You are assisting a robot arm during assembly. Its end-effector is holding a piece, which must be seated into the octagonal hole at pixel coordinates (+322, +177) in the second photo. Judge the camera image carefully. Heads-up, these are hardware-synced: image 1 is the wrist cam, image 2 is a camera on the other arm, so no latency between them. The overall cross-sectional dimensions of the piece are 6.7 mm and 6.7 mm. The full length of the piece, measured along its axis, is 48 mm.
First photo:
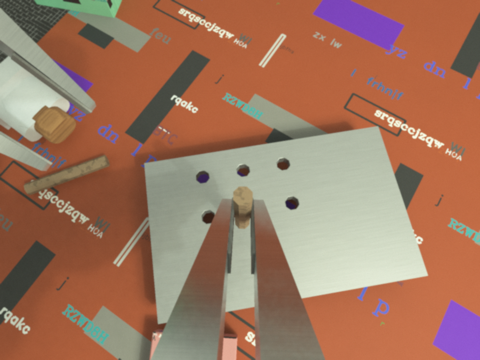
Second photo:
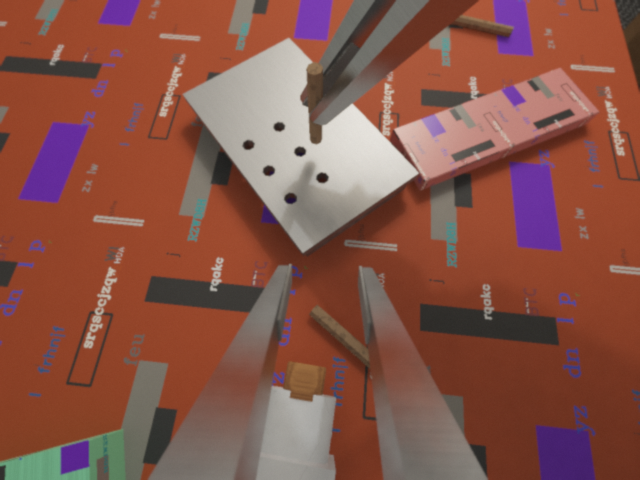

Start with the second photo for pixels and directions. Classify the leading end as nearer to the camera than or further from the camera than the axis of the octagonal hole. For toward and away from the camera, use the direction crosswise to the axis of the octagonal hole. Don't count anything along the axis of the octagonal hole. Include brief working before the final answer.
The second photo: leading end at (315, 139), octagonal hole at (322, 177)
The first photo: leading end at (242, 221), octagonal hole at (208, 216)
Let g be the gap along the axis, d the offset away from the second photo's camera, and s the offset to the right in the second photo
s ≈ -3.5 mm
In the second photo it looks 21.2 mm out along the axis: 0.52 g + 0.86 d + 0.01 s = 21.2
In the first photo it looks -9.1 mm out along the axis: 0.22 g - 0.77 d - 0.6 s = -9.1
Solving: g = 11.4 mm, d = 17.8 mm
So: Further
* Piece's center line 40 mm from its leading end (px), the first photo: (242, 201)
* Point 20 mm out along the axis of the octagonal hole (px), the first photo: (204, 208)
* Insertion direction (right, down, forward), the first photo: [0.01, 0.31, 0.95]
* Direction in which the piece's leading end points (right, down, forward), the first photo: [0.01, 0.31, 0.95]
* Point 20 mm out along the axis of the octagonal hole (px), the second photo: (322, 157)
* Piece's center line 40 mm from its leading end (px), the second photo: (314, 83)
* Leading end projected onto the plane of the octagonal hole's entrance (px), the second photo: (316, 151)
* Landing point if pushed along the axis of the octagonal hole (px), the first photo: (242, 226)
